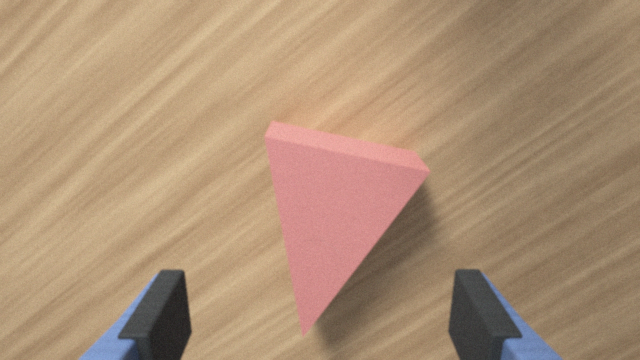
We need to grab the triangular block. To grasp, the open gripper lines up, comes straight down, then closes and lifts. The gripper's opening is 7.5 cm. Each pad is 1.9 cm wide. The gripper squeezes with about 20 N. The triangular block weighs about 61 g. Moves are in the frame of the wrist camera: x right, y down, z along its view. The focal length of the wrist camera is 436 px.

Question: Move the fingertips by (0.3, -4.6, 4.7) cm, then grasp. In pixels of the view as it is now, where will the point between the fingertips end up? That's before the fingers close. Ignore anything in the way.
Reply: (327, 150)

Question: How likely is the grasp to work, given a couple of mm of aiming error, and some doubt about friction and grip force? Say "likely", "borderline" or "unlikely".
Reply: borderline
